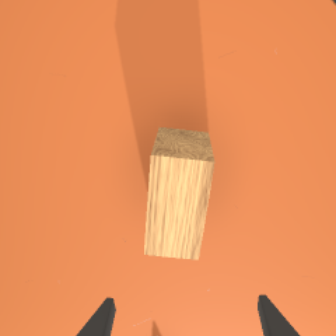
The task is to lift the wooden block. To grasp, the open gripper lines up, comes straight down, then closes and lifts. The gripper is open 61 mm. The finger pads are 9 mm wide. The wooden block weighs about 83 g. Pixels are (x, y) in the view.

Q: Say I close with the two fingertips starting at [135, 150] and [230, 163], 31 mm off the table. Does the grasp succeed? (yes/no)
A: yes
